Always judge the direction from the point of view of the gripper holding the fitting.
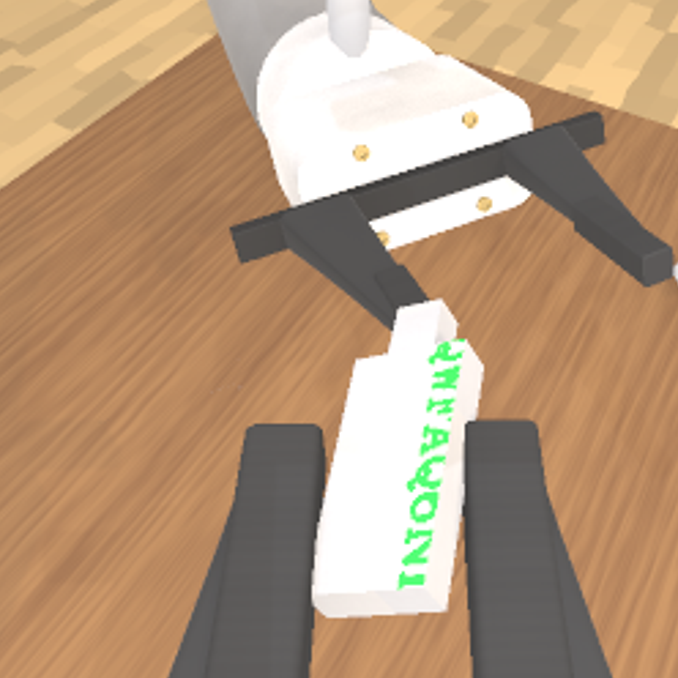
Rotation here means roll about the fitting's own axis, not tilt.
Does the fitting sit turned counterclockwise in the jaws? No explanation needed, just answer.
Yes
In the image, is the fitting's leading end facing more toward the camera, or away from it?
Away
